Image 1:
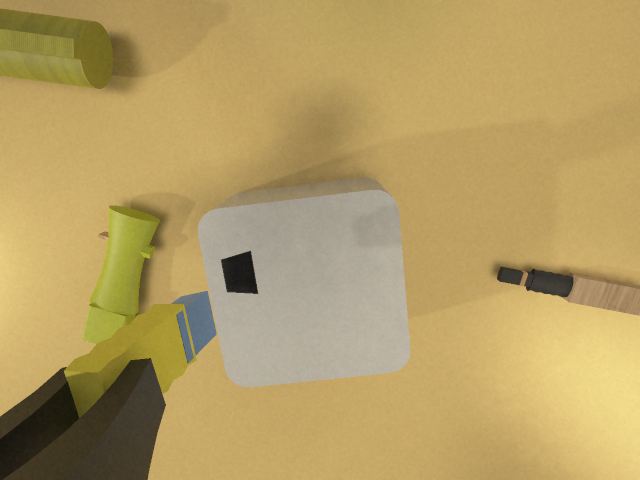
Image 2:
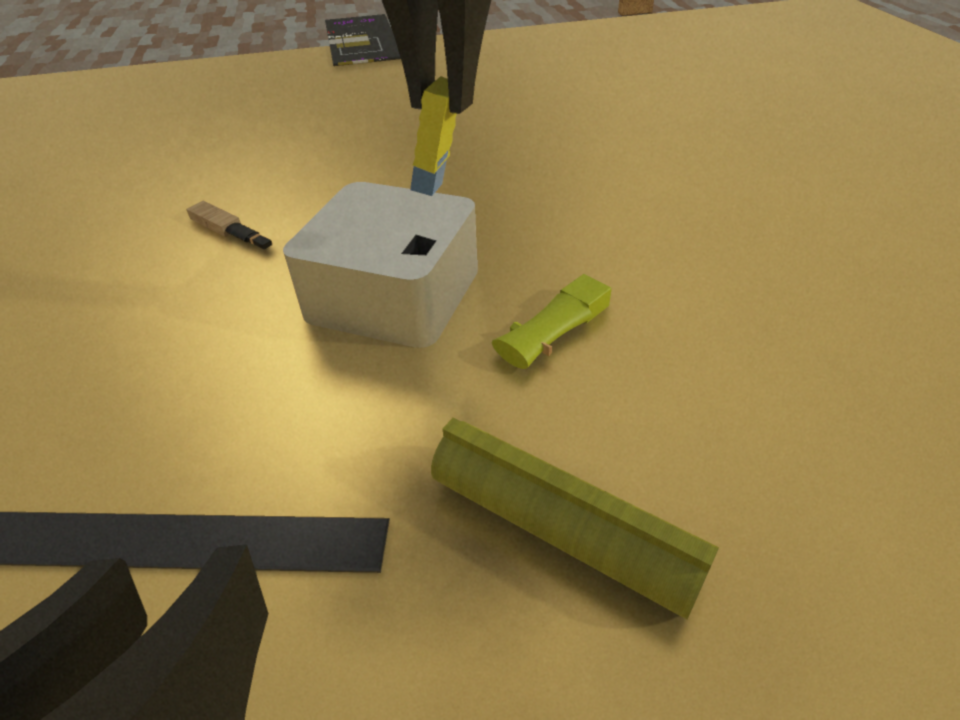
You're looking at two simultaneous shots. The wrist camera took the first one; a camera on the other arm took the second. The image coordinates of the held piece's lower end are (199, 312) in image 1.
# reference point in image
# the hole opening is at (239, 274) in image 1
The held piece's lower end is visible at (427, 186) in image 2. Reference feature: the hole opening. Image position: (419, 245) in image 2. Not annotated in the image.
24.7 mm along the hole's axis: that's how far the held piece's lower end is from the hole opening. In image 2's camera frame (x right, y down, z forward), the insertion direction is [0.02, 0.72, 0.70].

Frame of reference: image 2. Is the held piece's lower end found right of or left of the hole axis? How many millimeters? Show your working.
Tip at (427, 186), hole at (419, 245)
Gap along the axis ≈ 24.7 mm
Pushed straight in, it lands at (433, 247)
Its miss has a component of 12.9 px right
Scale that way ≈ 2.67 px/mm
Offset = 12.9 / 2.67 = 4.8 mm
=> right, 4.8 mm
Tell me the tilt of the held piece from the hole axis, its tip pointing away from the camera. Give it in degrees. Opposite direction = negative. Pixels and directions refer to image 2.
5
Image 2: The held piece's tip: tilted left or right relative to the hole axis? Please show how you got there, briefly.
Tip at (427, 186)
30 mm back along its center line: (440, 104)
If it were straight, that would be at (418, 99)
The difference has a component of 21.8 px right
At about 3.2 px/mm, that's 21.8 / 3.2 = 6.8 mm
Its tail end leans asin(6.8 / 30) = 13° that way, so its tip points left
=> left
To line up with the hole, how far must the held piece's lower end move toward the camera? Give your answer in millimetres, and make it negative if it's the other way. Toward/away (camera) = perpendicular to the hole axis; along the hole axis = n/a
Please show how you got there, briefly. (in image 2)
Image 2: tip at (427, 186), hole at (419, 245)
Image 1: tip at (199, 312), hole at (239, 274)
Let g be the gap along the axis, d the offset away from image 2's camera, and s the offset to the right in image 2
s ≈ 4.8 mm
In image 2 it looks 19.8 mm out along the axis: 0.84 g + 0.54 d - 0.01 s = 19.8
In image 1 it looks -3.6 mm across the axis (right is positive): 0.91 d - 0.41 s = -3.6
Solving: g = 24.8 mm, d = -1.8 mm
=> -1.8
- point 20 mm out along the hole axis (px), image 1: (223, 300)
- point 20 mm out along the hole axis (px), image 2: (414, 197)
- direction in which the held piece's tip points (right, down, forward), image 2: [-0.21, 0.66, 0.72]
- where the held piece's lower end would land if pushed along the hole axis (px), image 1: (223, 278)
